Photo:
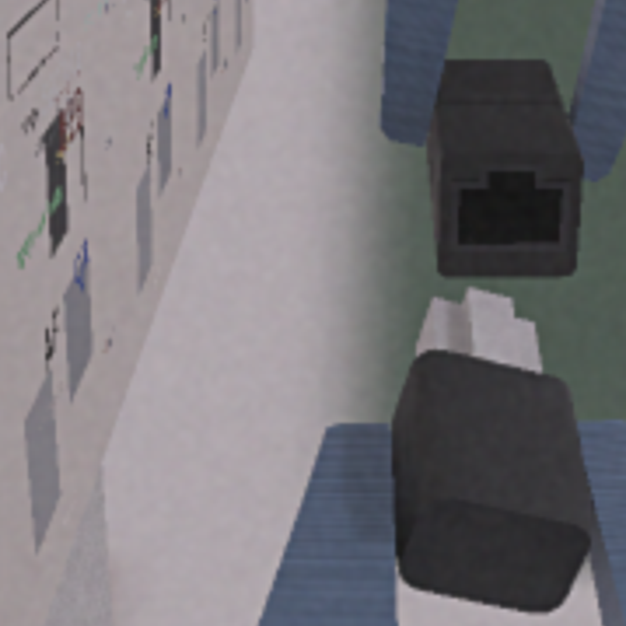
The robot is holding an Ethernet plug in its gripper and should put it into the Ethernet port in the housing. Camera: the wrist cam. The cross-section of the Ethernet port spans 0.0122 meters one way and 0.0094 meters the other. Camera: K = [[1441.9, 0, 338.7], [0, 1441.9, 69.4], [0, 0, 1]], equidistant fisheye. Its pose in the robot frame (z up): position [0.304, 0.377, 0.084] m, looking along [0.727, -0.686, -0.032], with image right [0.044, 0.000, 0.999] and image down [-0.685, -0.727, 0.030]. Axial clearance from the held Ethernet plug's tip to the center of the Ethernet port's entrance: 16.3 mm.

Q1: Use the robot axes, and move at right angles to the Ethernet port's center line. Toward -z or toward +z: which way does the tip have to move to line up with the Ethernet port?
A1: +z

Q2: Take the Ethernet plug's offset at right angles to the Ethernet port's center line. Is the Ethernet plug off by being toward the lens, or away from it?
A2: Away from the lens, 5.7 mm.

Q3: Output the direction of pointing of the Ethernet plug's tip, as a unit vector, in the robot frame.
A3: [0.91, -0.41, 0.00]

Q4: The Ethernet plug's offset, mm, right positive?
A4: -6.2 mm

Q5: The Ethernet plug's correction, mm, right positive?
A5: 6.2 mm

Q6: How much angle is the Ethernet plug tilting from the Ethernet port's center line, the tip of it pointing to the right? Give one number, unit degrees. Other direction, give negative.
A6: 1

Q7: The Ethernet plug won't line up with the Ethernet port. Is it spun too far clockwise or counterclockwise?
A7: It's spun 15° too far clockwise.

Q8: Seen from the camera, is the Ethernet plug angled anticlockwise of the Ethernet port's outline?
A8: No

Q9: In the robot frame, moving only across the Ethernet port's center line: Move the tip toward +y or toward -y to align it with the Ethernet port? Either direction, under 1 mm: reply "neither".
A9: +y

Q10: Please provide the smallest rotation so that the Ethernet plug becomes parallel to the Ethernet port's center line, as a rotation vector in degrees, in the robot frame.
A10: [0, 1, 0]

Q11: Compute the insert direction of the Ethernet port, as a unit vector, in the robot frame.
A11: [0.91, -0.41, -0.02]

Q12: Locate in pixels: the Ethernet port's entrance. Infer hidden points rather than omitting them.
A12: [509, 216]

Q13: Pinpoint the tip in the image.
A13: [474, 333]

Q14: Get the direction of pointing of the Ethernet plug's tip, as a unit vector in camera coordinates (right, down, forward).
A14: [0.04, -0.33, 0.94]

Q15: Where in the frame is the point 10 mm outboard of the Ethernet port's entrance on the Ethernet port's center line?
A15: [517, 254]

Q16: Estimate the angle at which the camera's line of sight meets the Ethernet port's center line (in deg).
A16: 26°

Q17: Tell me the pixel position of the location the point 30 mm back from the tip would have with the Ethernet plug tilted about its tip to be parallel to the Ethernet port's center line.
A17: [494, 493]

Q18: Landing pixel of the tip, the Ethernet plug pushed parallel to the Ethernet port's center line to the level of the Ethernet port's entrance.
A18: [465, 266]
